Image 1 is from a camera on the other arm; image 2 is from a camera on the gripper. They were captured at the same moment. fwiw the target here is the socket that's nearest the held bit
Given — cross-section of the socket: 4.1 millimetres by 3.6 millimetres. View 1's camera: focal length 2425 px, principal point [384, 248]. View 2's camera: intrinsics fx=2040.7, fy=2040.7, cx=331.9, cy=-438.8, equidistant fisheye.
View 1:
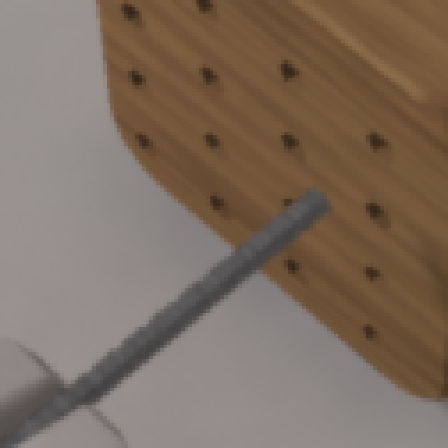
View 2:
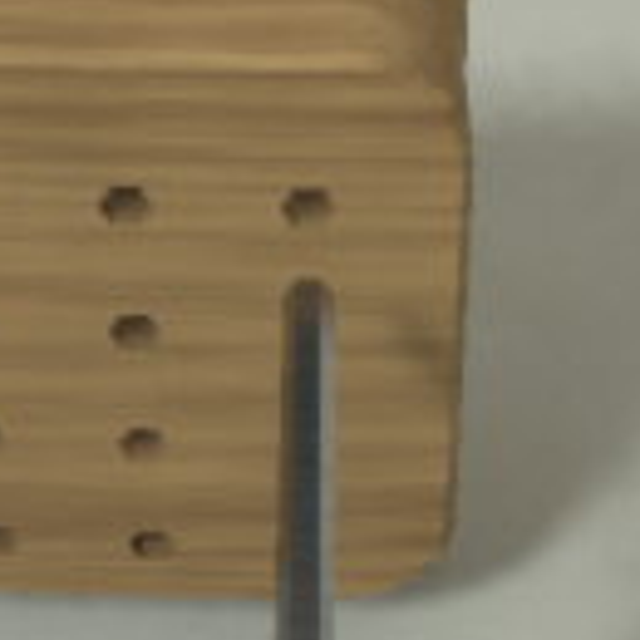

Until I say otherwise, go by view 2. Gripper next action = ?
It's lined up and straight, so push it straight in.
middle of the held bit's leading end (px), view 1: [321, 198]
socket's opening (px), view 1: [381, 148]
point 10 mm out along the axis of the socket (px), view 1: [310, 206]
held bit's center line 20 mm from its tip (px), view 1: [173, 320]
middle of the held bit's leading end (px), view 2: [308, 292]
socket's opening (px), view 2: [308, 209]
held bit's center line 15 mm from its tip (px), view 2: [306, 456]
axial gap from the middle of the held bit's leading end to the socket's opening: 8.5 mm
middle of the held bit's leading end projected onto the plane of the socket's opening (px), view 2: [310, 211]
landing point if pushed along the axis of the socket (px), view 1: [381, 149]
